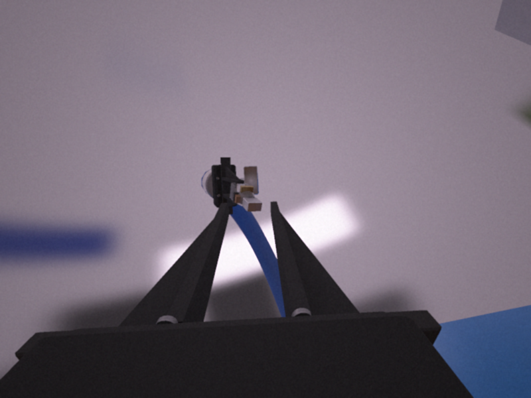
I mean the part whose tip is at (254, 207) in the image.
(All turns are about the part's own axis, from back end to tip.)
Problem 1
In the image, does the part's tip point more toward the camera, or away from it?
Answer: toward
